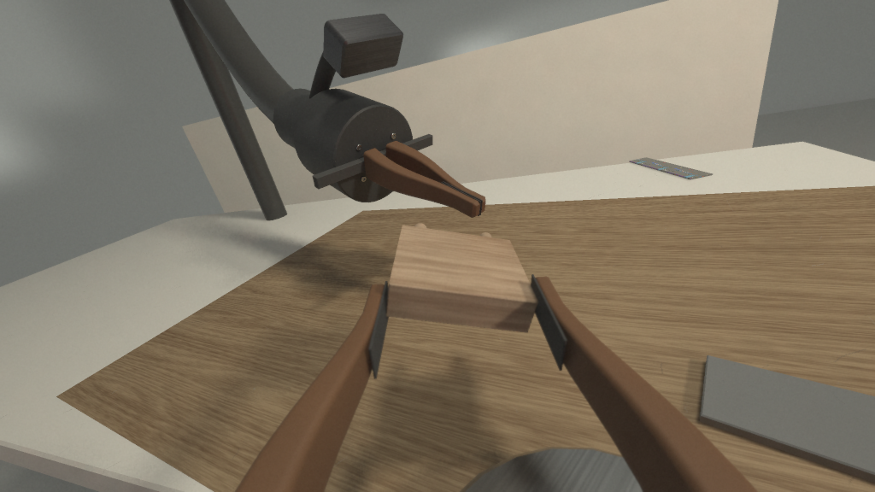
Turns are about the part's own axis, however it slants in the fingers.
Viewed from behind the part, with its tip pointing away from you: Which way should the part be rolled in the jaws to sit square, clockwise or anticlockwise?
Anticlockwise
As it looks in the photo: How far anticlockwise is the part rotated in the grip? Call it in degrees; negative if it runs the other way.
-12
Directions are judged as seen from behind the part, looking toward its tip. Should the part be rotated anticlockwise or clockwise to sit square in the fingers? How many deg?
12° anticlockwise
